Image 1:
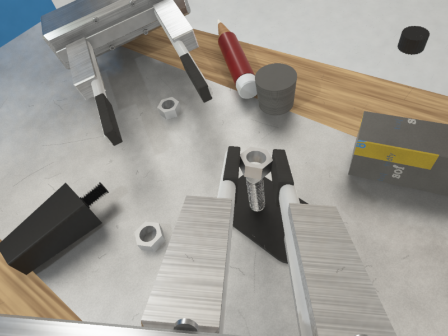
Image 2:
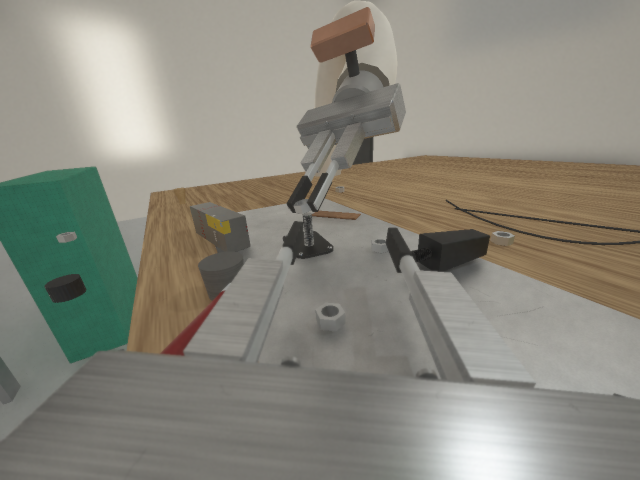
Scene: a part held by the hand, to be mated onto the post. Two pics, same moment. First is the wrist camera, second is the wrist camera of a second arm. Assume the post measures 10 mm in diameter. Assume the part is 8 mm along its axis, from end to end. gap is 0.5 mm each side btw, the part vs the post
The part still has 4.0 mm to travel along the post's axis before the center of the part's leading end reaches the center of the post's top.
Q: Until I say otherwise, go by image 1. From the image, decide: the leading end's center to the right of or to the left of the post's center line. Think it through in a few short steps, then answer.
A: Leading end at [255, 168], post at [254, 175]
Gap along the axis ≈ 4.0 mm
Pushed straight on, it lands at [255, 172]
Its miss has a component of 1.5 px to the right
Scale that way ≈ 1.76 px/mm
Offset = 1.5 / 1.76 = 0.9 mm
Final answer: Right
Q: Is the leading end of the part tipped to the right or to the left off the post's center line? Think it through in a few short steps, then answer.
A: Leading end at [255, 168]
10 mm back along its center line: [256, 155]
If it were straight, that would be at [253, 157]
The difference has a component of 2.9 px to the right
At about 1.86 px/mm, that's 2.9 / 1.86 = 1.6 mm
Its tail end leans asin(1.6 / 10) = 9° that way, so its leading end points to the left
Final answer: Left
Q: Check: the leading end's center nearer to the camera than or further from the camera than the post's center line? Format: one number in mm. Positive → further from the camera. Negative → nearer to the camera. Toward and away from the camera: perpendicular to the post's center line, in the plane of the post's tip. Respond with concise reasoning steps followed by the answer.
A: Image 1: leading end at [255, 168], post at [254, 175]
Image 2: leading end at [304, 210], post at [307, 213]
Let g be the gap along the axis, d the offset away from image 1's camera, and s the offset to the right in image 1
s ≈ 0.9 mm
In image 1 it looks 4.0 mm out along the axis: 0.57 g + 0.82 d = 4.0
In image 2 it looks 3.5 mm out along the axis: 0.96 g - 0.25 d + 0.14 s = 3.5
Solving: g = 4.1 mm, d = 2.1 mm
Final answer: 2.1
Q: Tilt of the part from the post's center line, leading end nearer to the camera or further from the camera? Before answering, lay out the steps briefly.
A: Leading end at [255, 168]
10 mm back along its center line: [256, 155]
If it were straight, that would be at [253, 157]
The difference has a component of 2.4 px further from the camera
At about 1.46 px/mm, that's 2.4 / 1.46 = 1.6 mm
Its tail end leans asin(1.6 / 10) = 9° that way, so its leading end points nearer to the camera
Final answer: Nearer
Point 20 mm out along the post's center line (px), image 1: [251, 154]
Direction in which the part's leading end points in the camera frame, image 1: [-0.02, 0.72, 0.70]
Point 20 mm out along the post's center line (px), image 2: [305, 193]
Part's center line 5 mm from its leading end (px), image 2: [303, 205]
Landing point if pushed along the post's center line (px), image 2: [305, 214]
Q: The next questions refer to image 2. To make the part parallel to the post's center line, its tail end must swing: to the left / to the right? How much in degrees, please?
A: Right, 12°
